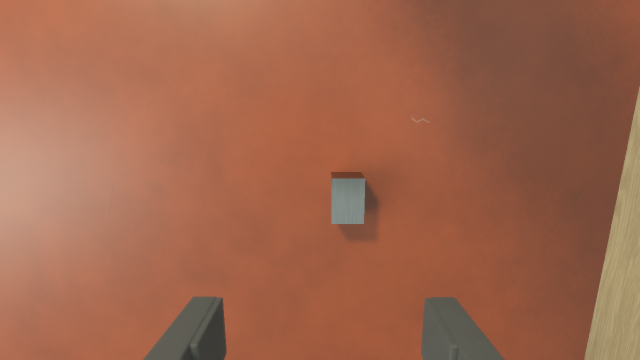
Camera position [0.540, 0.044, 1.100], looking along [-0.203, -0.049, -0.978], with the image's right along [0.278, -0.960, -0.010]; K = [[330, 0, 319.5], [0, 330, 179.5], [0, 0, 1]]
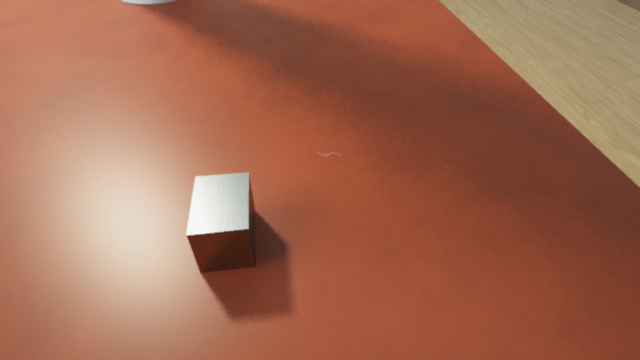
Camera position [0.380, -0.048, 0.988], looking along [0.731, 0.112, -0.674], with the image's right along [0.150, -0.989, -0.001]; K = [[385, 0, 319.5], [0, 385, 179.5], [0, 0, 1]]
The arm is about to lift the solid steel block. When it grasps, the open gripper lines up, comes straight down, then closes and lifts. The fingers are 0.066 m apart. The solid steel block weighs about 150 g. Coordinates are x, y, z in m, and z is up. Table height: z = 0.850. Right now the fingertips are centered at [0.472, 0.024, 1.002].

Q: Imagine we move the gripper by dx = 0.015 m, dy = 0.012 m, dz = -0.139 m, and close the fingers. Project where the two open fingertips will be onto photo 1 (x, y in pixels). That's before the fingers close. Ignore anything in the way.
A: [268, 183] and [357, 183]

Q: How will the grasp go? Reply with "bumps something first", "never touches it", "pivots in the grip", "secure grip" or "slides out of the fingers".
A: bumps something first

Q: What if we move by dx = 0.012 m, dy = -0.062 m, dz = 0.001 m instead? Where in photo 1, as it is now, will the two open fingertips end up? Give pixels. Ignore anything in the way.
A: [412, 343] and [611, 344]

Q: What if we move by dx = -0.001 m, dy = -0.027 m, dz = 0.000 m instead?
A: [300, 348] and [495, 349]

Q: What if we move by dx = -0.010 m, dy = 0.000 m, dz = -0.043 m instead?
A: [247, 284] and [388, 285]

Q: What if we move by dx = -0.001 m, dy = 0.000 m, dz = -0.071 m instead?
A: [262, 243] and [383, 244]
